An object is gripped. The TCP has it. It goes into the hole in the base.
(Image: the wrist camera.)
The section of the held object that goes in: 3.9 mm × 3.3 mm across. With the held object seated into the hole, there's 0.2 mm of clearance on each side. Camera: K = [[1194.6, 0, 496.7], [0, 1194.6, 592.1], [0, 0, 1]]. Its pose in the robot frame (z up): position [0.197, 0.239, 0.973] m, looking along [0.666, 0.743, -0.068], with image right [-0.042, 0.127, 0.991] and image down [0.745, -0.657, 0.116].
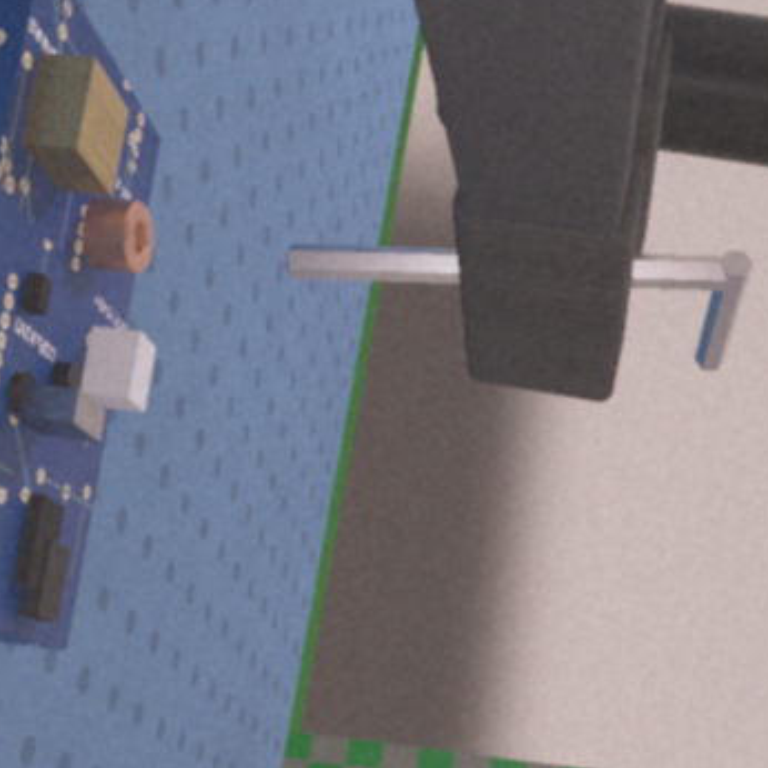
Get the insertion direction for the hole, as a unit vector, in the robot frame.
[0.00, 0.00, -1.00]
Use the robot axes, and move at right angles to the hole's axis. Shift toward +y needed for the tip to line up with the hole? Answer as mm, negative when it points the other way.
9.4
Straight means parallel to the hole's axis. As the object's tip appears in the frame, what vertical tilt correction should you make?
Tip tilted up
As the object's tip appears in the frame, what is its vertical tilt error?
Tip tilted down
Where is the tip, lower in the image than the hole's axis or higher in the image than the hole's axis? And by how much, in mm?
lower, 1.0 mm
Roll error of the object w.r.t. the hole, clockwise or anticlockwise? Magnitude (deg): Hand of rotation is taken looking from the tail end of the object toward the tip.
Hard to tell from this view: probably between 37° clockwise and 7° clockwise. A closer look or another angle would help.
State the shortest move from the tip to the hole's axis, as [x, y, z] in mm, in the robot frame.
[3.7, 9.4, 0.0]
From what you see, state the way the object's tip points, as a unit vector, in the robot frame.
[0.03, -0.08, -1.00]
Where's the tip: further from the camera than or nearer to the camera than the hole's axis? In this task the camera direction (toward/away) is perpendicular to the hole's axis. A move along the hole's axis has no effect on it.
nearer
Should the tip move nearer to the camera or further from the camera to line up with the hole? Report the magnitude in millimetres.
further, 10.1 mm
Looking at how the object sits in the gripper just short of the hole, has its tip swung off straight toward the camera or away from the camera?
Its tip has swung 3° toward the camera.
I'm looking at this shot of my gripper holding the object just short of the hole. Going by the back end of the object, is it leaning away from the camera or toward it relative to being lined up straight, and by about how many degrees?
Away from the camera, 3°
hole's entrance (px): [141, 237]
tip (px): [289, 261]
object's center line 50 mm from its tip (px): [727, 273]
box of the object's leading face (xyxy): [286, 244, 292, 277]
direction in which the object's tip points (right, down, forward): [-1.00, -0.04, 0.03]
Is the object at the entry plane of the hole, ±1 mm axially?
no
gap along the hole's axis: 21.5 mm
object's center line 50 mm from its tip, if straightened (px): [727, 304]
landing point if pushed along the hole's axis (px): [108, 243]
